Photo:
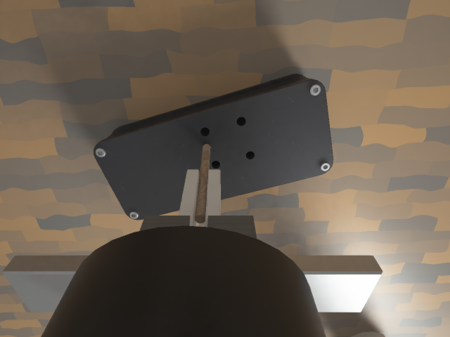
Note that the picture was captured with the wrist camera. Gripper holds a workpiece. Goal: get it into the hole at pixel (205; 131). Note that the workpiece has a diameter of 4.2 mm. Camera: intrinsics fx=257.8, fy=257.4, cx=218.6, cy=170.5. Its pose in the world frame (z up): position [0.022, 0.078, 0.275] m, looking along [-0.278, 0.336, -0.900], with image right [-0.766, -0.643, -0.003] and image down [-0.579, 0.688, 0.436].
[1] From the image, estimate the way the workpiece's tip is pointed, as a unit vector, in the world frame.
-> [0.08, -0.09, -0.99]
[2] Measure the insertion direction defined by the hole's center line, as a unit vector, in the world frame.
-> [0.00, 0.00, -1.00]
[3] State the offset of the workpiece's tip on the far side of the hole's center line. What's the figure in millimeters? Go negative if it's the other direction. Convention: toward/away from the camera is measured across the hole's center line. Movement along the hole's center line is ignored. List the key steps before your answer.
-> Tip at (206, 147), hole at (205, 131)
Gap along the axis ≈ 1.5 mm
Pushed straight in, it lands at (206, 146)
Its miss has a component of 14.1 px farther from the camera
Scale that way ≈ 1.74 px/mm
Offset = 14.1 / 1.74 = 8.1 mm
Final answer: 8.1
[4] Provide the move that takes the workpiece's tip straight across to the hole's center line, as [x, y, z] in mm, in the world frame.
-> [6.0, -5.9, 0.0]
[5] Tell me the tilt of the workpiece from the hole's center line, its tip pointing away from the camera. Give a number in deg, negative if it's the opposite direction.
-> -7
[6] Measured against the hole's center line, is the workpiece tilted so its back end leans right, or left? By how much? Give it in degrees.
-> 1° right
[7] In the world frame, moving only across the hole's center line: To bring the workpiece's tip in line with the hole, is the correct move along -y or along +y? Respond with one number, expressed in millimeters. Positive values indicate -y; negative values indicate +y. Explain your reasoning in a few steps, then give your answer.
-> Move right ≈ -2.1 mm, along [-0.86, -0.51, 0.00]
Move farther from the camera ≈ -8.1 mm, along [-0.51, 0.86, 0.00]
y: -2.1 × -0.51 + -8.1 × 0.86 = -5.9 mm
Final answer: 5.9
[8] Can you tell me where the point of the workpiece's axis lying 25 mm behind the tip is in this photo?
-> (204, 172)
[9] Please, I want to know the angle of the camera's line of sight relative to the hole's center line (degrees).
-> 18
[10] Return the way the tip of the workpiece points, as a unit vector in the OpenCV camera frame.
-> [0.00, -0.54, 0.84]
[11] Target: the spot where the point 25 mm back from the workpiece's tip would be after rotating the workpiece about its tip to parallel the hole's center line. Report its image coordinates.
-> (204, 166)
